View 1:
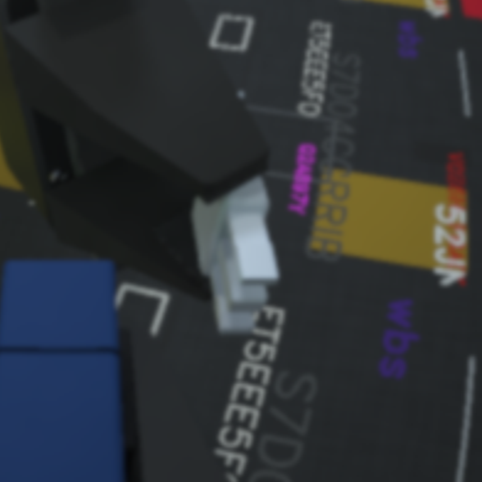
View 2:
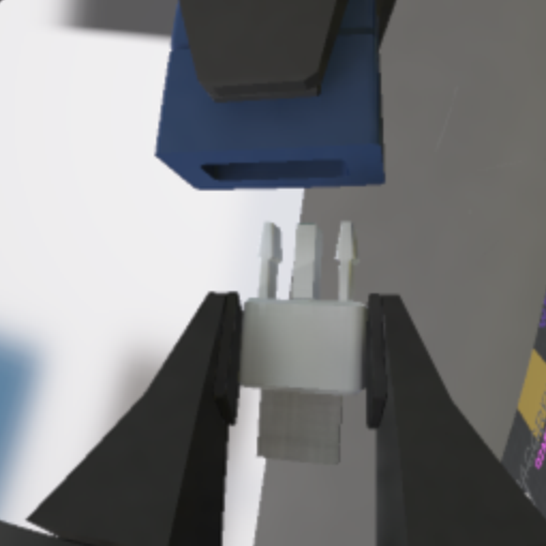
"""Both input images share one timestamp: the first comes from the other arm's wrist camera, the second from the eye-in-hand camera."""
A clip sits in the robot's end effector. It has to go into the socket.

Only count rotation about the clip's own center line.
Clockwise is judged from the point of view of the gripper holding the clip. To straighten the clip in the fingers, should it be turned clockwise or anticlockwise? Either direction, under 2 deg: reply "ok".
clockwise

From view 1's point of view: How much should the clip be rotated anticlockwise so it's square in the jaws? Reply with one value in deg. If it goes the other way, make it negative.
12

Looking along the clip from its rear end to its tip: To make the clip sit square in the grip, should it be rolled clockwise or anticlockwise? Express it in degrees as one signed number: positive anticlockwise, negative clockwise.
-12
